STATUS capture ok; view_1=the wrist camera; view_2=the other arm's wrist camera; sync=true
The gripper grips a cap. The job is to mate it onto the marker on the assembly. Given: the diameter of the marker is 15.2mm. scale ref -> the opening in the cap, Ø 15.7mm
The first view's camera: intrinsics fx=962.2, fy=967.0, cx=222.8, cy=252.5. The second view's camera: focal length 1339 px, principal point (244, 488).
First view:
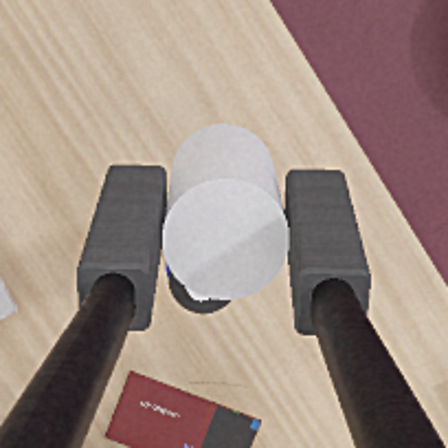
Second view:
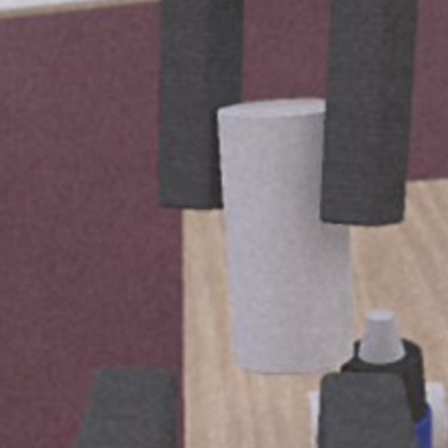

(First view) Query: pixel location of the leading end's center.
(222, 174)
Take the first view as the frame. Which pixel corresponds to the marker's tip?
(200, 288)
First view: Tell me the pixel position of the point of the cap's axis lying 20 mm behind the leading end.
(224, 206)
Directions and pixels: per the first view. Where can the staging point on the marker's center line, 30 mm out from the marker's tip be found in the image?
(188, 336)
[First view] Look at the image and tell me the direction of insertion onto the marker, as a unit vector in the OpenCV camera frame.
[0.04, -0.21, 0.98]
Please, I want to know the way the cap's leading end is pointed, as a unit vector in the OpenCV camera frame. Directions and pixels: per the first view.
[-0.01, -0.34, 0.94]
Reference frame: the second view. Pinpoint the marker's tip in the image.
(380, 314)
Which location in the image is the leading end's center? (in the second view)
(293, 356)
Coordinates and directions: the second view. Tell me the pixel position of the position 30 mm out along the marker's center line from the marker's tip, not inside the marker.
(375, 133)
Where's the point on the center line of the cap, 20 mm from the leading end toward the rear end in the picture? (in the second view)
(287, 227)
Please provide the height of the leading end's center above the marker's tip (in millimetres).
1
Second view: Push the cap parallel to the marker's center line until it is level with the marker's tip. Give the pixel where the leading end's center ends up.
(293, 364)
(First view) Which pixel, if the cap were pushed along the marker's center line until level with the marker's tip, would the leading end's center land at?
(223, 173)
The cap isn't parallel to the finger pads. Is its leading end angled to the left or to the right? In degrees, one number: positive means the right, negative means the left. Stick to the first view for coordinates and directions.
-1.2
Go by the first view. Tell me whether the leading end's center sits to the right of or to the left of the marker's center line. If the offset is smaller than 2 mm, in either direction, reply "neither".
Right
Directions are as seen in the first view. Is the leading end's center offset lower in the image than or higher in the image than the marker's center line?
Higher
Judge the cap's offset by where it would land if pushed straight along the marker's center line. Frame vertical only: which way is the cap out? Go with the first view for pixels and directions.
Toward the top
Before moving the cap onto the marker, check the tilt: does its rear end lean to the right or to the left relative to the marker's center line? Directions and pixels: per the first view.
Right
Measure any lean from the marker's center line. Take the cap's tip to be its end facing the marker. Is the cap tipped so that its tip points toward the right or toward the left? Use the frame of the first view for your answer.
Its tip points toward the left.
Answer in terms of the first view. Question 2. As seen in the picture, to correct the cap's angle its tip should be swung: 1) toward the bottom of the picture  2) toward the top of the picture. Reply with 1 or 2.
1
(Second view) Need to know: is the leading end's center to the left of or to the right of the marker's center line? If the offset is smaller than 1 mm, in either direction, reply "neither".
Left
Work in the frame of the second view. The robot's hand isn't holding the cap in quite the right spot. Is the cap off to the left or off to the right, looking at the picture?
It's off to the left.
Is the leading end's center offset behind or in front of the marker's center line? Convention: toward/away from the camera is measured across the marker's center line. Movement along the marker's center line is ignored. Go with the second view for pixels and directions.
In front
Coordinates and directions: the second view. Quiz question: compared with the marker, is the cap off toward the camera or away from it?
Toward it
